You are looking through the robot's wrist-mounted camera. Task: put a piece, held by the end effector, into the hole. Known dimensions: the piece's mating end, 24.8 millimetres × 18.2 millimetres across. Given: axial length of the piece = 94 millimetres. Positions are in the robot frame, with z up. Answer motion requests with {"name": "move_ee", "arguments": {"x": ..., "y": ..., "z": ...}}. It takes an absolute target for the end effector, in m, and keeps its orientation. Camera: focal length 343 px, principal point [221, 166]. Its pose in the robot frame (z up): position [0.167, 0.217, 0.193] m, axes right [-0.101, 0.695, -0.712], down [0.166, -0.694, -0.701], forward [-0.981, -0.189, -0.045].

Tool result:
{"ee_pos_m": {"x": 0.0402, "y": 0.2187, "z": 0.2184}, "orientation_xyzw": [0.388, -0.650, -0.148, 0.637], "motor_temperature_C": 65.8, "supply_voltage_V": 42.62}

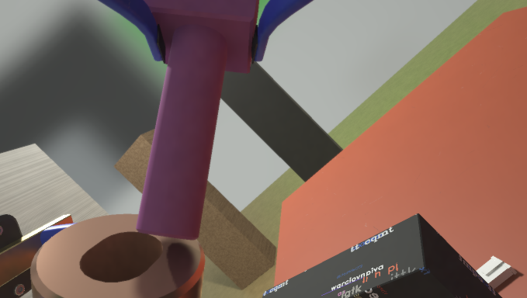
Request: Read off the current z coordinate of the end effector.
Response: 0.2184 m
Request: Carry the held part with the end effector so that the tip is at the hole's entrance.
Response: {"name": "move_ee", "arguments": {"x": 0.0427, "y": 0.2054, "z": 0.2243}}
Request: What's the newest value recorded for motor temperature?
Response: 65.8 C
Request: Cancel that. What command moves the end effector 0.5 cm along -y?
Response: {"name": "move_ee", "arguments": {"x": 0.0402, "y": 0.2137, "z": 0.2184}}
